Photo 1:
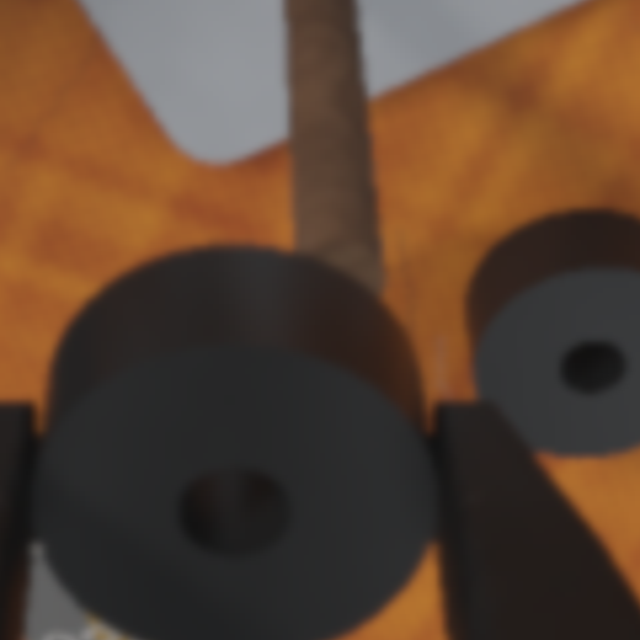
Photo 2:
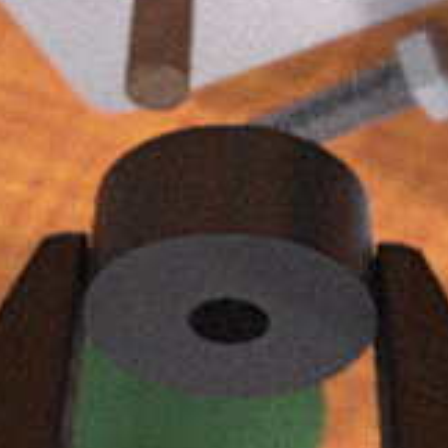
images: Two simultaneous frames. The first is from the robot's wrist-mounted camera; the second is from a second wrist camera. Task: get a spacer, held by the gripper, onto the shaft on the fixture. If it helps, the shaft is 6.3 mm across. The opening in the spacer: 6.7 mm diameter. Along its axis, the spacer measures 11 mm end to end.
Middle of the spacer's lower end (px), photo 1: (234, 401)
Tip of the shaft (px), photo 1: (340, 281)
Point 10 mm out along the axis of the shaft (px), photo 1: (346, 370)
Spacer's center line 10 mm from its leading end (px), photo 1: (234, 502)
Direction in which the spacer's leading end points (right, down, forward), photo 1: [0.00, -0.56, 0.83]
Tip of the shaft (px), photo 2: (156, 88)
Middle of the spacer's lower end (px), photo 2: (231, 210)
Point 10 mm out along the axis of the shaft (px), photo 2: (150, 171)
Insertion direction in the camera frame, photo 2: [0.05, -0.67, 0.74]
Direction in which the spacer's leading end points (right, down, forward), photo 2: [0.06, -0.70, 0.71]
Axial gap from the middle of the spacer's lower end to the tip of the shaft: 14 mm
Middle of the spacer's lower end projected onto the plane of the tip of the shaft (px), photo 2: (234, 94)
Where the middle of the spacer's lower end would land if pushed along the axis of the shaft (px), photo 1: (234, 275)
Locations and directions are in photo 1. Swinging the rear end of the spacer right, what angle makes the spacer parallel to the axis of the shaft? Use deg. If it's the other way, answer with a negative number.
0
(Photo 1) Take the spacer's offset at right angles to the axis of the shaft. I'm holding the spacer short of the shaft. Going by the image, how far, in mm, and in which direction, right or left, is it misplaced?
7 mm, left
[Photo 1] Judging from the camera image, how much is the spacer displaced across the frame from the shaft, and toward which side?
7 mm toward the left
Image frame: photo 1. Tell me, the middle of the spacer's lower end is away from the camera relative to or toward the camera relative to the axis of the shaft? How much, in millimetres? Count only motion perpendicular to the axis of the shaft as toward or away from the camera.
1 mm toward
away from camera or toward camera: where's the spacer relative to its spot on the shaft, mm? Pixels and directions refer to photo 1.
toward camera, 1 mm
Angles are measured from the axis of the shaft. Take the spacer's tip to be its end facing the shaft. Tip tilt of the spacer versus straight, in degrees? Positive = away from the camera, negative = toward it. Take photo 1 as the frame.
+2°
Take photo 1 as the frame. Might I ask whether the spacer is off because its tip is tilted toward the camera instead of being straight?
No
